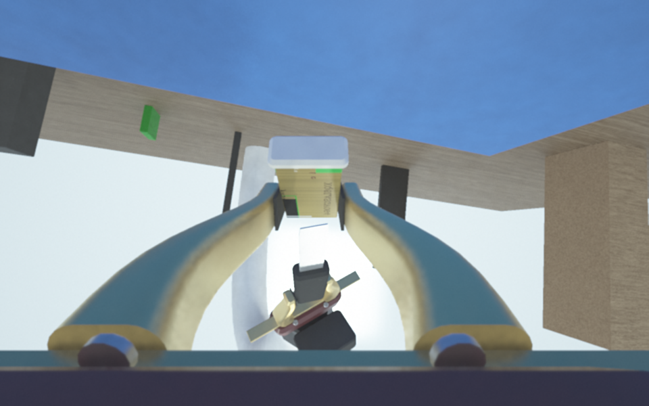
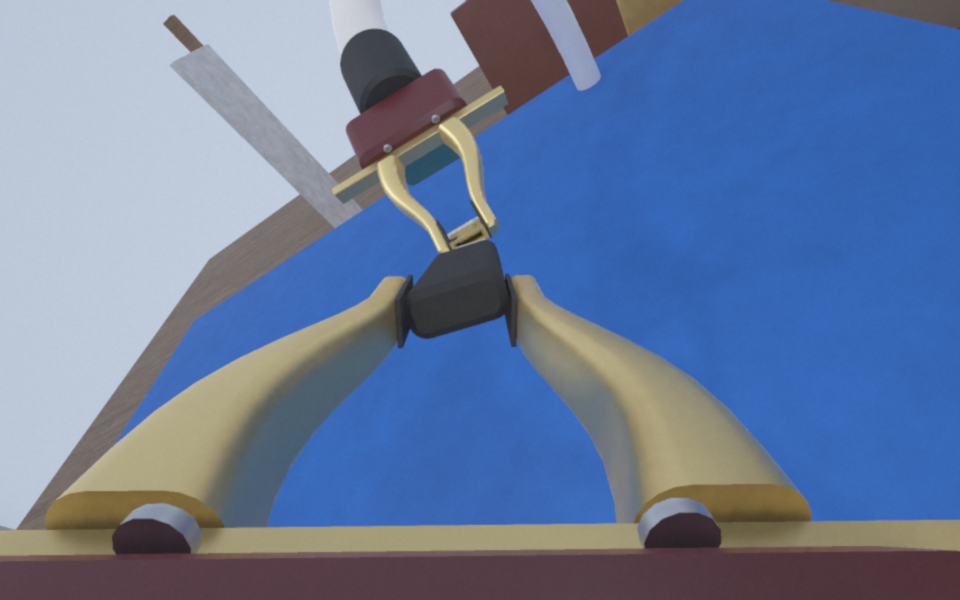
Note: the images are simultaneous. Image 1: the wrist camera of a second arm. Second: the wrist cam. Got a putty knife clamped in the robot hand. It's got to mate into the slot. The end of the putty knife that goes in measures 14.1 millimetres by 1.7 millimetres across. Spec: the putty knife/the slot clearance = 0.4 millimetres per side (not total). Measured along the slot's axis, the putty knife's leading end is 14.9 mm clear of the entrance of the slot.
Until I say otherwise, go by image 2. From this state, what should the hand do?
Tilt the putty knife's tail end 4° to the right, pivoting on its tip. Twist it 12° anticlockwise, as seen from its tail end. Shift the putty knife 1 mm toward the bottom of the picture. Then push it straight in.
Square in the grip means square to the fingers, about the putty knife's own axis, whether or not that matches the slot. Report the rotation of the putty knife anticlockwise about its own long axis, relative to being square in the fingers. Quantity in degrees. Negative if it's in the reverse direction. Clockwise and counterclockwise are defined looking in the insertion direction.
+17
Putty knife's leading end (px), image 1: x=314, y=226
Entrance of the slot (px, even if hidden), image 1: x=311, y=209
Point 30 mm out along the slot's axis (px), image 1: x=313, y=237
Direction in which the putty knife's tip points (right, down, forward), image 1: [0.05, -0.53, -0.85]
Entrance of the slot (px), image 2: x=469, y=240
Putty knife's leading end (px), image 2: x=471, y=243
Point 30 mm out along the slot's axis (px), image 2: x=472, y=249
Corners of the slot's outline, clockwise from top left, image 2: x=456, y=246, x=481, y=231, x=483, y=235, x=458, y=250
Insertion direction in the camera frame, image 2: [-0.05, -0.26, 0.96]
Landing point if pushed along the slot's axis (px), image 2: x=470, y=239
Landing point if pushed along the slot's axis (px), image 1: x=313, y=210
